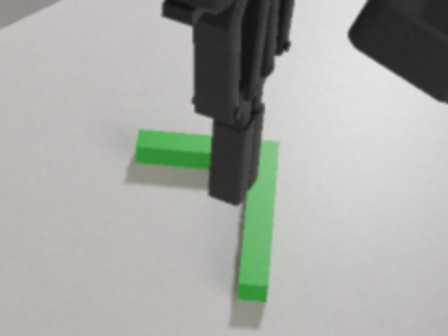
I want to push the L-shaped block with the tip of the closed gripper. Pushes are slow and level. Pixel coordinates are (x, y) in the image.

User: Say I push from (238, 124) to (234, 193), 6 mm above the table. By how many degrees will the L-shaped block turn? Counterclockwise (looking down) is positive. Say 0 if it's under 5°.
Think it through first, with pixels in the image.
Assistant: In the image, it goes mostly down.
The center of mass is at (234, 191).
The push's line passes through the center of mass.
Pushing down, through the center of mass, slides it with almost no turn.
Answer: 0
